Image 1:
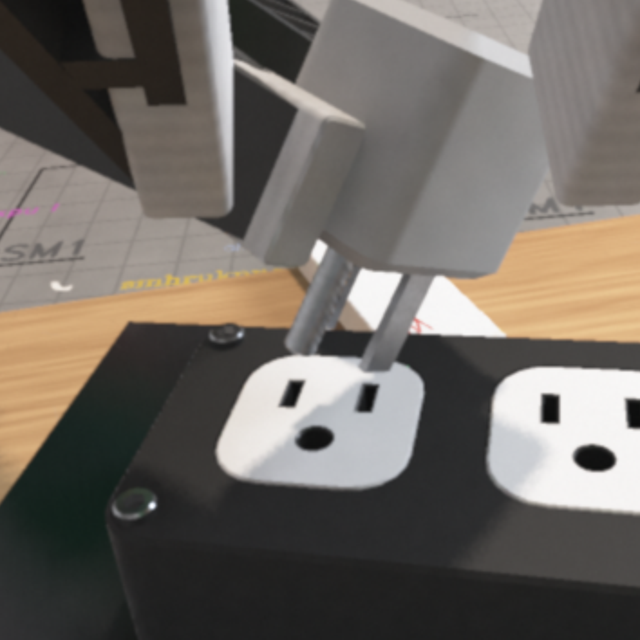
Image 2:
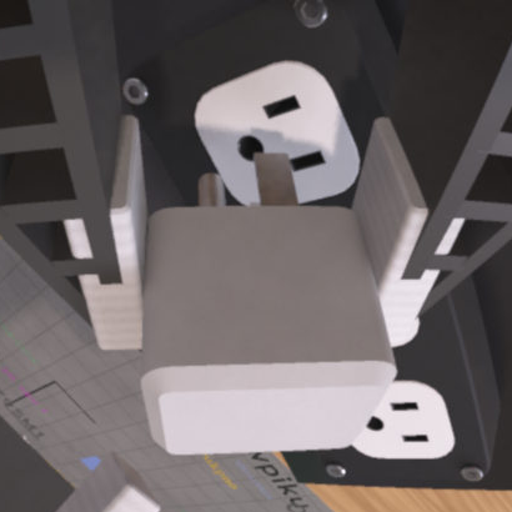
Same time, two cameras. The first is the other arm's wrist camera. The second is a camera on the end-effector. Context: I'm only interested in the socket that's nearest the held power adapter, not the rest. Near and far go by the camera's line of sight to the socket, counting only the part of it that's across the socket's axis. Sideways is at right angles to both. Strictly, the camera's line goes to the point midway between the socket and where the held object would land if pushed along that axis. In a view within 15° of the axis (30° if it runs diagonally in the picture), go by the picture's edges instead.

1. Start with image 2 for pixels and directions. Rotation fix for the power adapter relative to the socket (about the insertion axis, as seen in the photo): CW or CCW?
CCW
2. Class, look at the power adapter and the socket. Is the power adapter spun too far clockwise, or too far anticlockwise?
clockwise
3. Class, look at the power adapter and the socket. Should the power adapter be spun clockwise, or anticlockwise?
anticlockwise
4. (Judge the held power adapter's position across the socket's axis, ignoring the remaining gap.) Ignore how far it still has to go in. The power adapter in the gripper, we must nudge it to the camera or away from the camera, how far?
To the camera, 3.0 mm.
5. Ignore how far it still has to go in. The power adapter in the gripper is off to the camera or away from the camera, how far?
Away from the camera, 3.0 mm.
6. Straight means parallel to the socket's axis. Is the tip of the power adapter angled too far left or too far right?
Too far left
